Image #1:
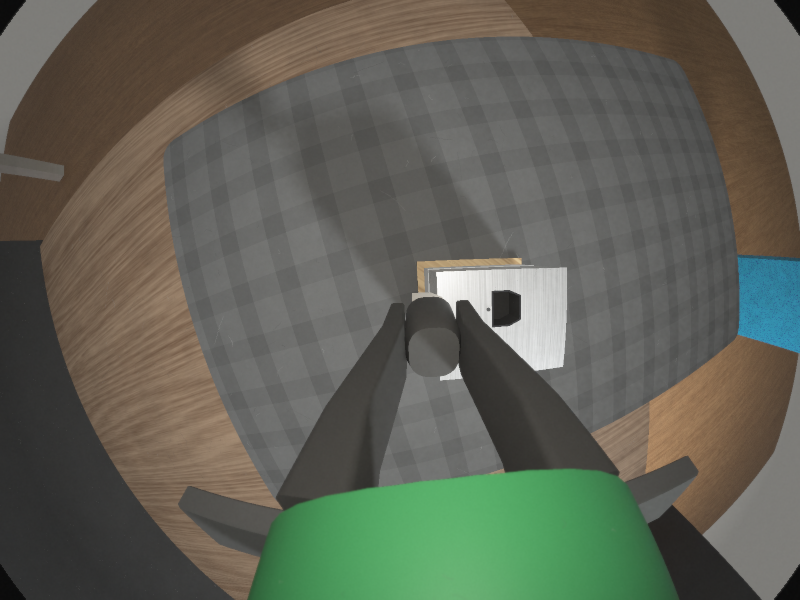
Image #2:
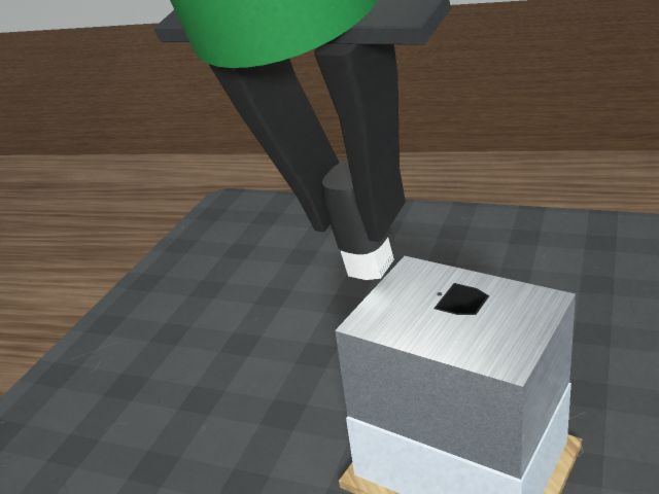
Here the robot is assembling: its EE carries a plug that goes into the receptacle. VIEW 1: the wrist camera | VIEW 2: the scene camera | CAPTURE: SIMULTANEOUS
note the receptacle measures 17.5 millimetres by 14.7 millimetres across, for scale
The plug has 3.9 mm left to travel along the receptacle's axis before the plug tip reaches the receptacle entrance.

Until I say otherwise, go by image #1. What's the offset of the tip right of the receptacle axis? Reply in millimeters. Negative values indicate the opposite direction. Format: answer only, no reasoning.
-42
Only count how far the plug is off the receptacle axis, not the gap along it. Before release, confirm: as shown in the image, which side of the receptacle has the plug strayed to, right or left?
Left
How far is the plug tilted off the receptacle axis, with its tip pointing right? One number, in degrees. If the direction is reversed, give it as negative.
2
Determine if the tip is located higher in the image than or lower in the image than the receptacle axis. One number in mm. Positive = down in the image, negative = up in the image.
0
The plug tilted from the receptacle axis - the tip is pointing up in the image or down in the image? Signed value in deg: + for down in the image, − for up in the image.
-10
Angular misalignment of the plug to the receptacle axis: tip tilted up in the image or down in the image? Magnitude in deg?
up, 10 deg
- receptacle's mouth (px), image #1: (506, 308)
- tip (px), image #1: (427, 308)
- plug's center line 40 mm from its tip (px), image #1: (432, 344)
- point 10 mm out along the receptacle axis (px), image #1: (513, 311)
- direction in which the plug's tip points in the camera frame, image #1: [0.04, -0.30, 0.95]
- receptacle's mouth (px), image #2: (463, 300)
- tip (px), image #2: (372, 266)
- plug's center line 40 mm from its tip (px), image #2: (351, 190)
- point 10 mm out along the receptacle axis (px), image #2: (462, 279)
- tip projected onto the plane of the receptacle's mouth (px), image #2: (373, 274)
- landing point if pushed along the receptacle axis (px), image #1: (427, 307)
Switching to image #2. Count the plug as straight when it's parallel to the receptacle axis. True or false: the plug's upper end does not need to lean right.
false
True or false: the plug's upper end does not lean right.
true
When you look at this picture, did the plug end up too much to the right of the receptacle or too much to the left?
left
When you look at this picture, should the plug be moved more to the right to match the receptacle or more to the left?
right
